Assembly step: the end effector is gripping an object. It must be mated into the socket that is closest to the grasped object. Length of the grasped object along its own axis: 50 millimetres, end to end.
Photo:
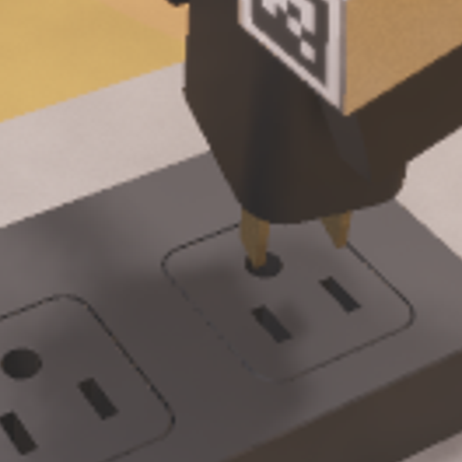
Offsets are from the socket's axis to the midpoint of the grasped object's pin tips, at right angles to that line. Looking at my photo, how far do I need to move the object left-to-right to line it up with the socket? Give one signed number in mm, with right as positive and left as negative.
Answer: +2.2 mm

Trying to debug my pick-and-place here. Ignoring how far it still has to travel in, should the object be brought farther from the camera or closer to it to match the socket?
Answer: Closer

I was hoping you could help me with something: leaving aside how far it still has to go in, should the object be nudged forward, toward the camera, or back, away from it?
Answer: forward

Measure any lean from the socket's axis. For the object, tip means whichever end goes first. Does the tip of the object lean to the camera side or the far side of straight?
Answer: It leans to the far side, by 6°.

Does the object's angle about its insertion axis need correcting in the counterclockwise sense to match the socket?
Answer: Yes.

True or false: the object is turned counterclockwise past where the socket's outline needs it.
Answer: False

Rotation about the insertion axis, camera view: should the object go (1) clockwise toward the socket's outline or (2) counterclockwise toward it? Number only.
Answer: 2
